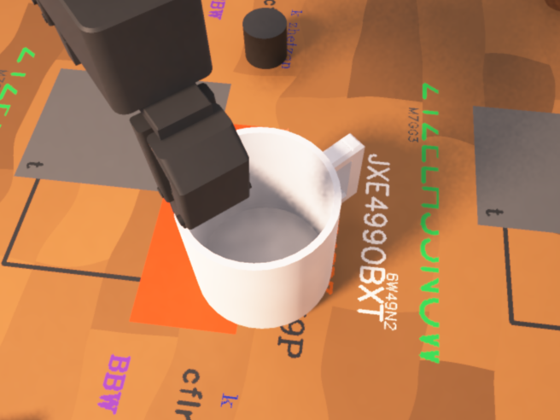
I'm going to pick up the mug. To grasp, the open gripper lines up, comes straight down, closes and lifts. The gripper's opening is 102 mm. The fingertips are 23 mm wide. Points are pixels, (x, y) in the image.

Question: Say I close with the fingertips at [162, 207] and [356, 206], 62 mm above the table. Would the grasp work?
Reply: Yes
